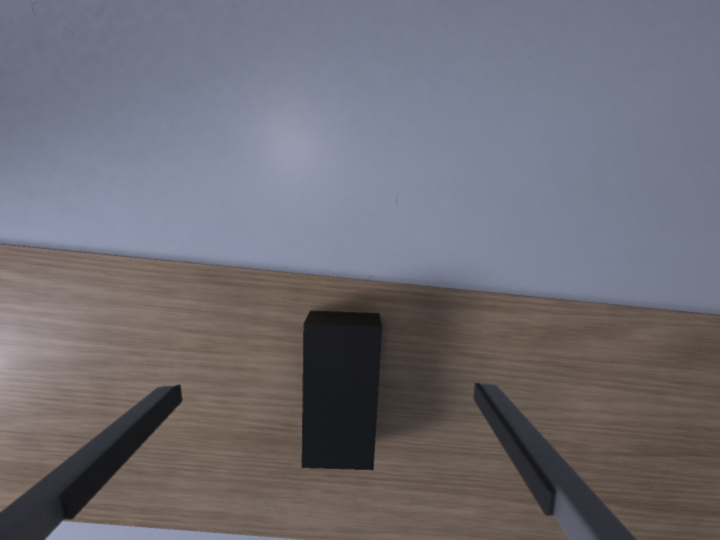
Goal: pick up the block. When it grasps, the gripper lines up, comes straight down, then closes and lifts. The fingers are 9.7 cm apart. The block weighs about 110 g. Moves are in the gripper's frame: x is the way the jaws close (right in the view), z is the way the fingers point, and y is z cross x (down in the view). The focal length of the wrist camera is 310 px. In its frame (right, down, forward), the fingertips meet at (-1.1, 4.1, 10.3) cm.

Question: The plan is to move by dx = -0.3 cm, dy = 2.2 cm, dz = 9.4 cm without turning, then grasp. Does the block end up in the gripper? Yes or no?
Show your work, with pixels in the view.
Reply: Open fingertips: (261, 341) and (412, 340)
Their height above the table: 1.6 cm
Way in: clear.
The fingers overlap it by 1.0 cm from their tips.
Width at the pads: 4.7 cm
Once gripped, the pads press on it head-on.
Weight: about 110 g
Center of mass: (341, 389), 3.6 cm horizontally from the middle of where it's gripped
The pads can hold that.
Answer: Yes

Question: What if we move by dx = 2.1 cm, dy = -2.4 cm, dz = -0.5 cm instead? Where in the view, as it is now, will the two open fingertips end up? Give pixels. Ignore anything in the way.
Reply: (233, 328) and (550, 327)

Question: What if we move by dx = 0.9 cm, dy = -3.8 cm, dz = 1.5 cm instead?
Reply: (219, 271) and (490, 270)

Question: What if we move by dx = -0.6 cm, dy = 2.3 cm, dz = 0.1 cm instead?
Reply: (172, 449) and (450, 447)

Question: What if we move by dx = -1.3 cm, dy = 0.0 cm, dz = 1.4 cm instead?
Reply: (166, 372) and (424, 370)

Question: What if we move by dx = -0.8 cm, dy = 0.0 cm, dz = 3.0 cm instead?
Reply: (201, 352) and (428, 351)

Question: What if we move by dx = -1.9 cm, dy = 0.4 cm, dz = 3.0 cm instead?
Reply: (177, 362) and (403, 361)

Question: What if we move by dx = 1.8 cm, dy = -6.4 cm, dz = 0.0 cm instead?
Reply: (222, 196) and (548, 195)

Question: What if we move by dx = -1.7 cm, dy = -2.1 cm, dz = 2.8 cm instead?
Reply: (174, 305) and (410, 304)
